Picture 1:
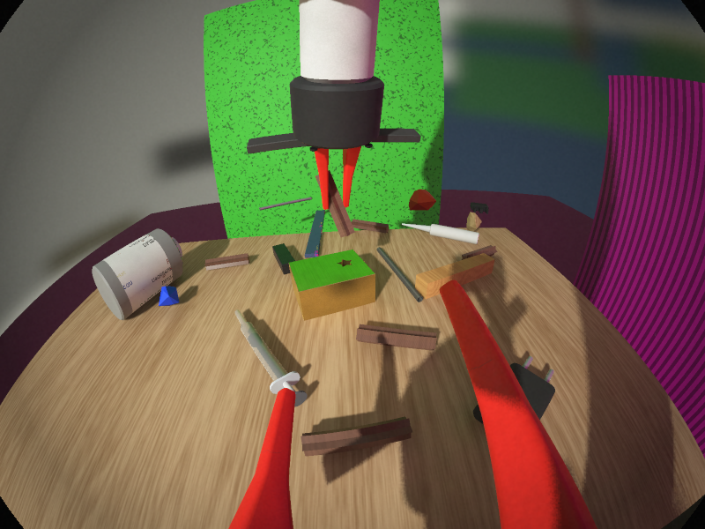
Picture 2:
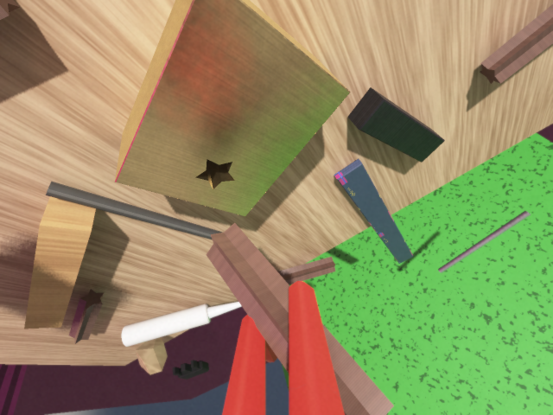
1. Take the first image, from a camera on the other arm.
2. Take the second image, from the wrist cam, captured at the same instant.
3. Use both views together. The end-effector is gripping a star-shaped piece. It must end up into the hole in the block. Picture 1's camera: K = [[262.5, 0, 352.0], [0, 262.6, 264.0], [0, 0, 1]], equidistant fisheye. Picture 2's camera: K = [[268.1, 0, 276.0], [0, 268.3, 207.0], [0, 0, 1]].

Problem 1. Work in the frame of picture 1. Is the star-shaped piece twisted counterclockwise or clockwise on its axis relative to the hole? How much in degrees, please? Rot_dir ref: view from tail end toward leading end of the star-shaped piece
15 degrees counterclockwise
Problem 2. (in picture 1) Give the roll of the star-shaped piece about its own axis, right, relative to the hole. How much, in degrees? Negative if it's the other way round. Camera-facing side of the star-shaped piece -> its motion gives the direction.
+15
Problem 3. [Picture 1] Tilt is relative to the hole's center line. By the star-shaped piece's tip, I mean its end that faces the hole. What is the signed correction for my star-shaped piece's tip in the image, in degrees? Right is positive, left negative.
-19°
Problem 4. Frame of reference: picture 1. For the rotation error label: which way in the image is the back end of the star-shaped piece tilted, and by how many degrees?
Left, 19°
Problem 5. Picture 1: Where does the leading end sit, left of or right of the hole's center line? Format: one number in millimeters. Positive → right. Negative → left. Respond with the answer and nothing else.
+3.9
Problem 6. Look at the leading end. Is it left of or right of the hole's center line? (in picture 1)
right
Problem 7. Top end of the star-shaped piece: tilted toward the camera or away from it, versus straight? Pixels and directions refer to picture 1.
Away
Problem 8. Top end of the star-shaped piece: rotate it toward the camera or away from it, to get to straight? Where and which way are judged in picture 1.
Toward
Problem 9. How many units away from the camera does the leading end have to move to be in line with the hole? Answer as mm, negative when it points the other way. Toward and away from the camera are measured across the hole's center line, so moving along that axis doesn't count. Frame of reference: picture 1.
-2.6
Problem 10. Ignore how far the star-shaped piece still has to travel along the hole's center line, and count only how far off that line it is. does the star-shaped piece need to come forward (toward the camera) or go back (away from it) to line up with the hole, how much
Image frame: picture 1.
forward, 2.6 mm
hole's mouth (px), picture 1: (345, 262)
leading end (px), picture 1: (348, 234)
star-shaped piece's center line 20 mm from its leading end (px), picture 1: (339, 212)
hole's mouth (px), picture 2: (216, 174)
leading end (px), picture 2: (224, 240)
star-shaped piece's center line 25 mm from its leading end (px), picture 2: (274, 303)
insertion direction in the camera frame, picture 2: [-0.28, -0.72, 0.63]
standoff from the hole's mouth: 25.8 mm
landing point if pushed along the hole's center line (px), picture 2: (213, 183)
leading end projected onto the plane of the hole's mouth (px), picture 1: (349, 261)
